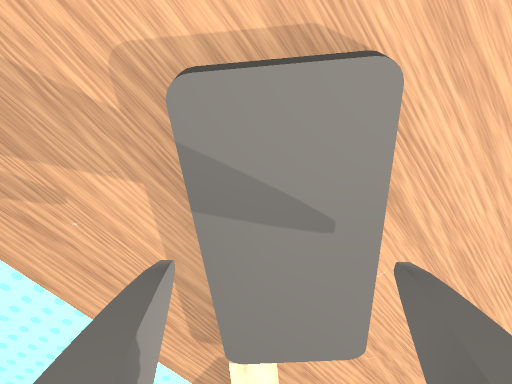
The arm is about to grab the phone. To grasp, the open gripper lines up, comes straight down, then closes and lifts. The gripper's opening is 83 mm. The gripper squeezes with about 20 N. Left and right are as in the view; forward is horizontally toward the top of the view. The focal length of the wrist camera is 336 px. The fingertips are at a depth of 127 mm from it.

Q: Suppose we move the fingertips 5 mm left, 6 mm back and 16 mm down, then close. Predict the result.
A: A finger hits the phone on the way in.

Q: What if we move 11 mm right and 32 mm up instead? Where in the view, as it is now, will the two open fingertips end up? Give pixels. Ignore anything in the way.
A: [187, 341] and [467, 344]

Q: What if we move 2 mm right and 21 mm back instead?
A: [185, 302] and [387, 304]
